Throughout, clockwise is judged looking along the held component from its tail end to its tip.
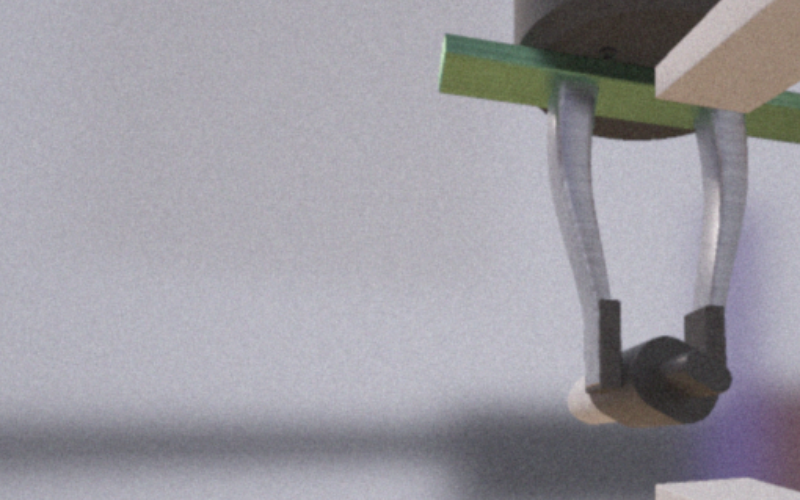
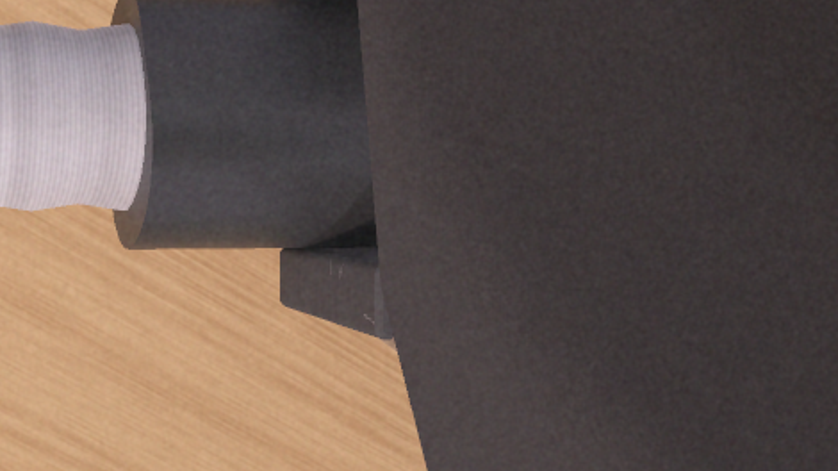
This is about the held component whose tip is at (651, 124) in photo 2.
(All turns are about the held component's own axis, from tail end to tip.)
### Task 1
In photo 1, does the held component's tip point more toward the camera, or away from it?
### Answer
Toward

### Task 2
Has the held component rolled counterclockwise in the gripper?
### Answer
Yes

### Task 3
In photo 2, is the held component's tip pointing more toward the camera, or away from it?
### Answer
Away
